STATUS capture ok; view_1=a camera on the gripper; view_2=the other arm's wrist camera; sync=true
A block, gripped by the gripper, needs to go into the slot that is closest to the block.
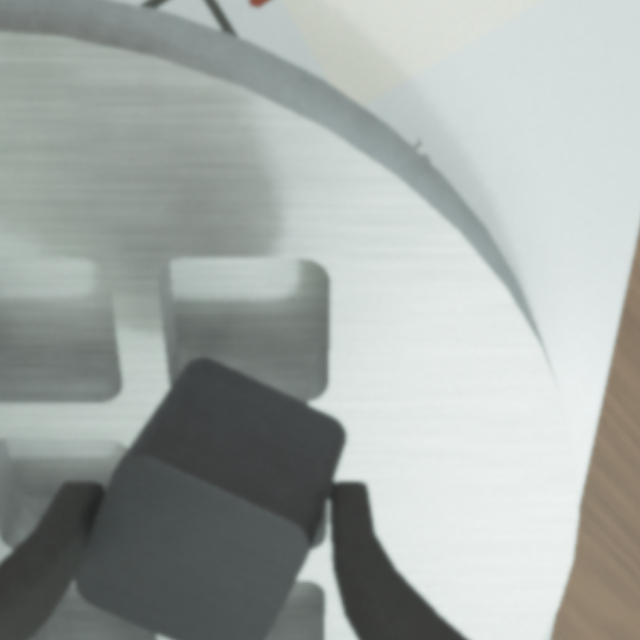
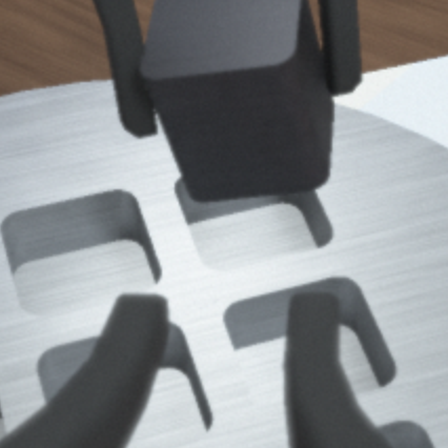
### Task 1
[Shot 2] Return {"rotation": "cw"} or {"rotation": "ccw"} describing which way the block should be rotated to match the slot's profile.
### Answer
{"rotation": "ccw"}

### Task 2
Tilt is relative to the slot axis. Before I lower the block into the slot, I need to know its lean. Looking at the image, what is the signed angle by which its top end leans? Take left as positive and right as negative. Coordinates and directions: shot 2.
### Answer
13°

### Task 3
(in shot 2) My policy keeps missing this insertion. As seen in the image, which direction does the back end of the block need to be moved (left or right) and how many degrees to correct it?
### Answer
Right, 13 degrees

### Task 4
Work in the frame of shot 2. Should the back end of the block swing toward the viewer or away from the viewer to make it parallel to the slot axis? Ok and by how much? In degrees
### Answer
toward, 4°

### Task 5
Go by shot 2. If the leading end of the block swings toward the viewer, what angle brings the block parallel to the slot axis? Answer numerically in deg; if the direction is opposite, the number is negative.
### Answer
-4

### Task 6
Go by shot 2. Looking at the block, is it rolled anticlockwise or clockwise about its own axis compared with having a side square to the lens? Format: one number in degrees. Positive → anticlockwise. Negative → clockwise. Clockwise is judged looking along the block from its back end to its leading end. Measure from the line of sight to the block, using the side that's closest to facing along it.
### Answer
-17

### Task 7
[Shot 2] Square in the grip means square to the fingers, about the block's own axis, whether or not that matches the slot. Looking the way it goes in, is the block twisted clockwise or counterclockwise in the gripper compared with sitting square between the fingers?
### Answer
It's twisted clockwise in the gripper.

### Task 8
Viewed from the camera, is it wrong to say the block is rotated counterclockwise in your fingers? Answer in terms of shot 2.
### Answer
Yes

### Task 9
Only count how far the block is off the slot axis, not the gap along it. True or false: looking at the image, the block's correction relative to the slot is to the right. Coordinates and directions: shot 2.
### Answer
False

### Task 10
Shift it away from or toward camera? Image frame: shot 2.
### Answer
Away

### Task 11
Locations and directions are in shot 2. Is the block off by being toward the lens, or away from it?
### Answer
Toward the lens, 6.2 mm.
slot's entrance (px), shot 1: (247, 334)
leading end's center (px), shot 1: (242, 456)
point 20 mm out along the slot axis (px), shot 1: (241, 407)
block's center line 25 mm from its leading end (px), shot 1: (193, 557)
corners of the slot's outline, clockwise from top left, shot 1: (155, 257), (331, 258), (329, 403), (170, 403)
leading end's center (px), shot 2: (262, 147)
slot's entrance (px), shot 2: (253, 209)
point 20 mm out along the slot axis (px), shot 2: (251, 134)
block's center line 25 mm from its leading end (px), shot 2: (226, 32)
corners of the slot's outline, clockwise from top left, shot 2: (168, 177), (296, 148), (339, 243), (206, 275)
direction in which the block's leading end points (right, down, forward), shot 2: [0.17, 0.64, 0.75]
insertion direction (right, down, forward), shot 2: [-0.06, 0.61, 0.79]
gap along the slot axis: 23.0 mm
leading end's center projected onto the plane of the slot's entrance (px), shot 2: (263, 234)
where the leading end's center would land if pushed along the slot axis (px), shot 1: (249, 369)
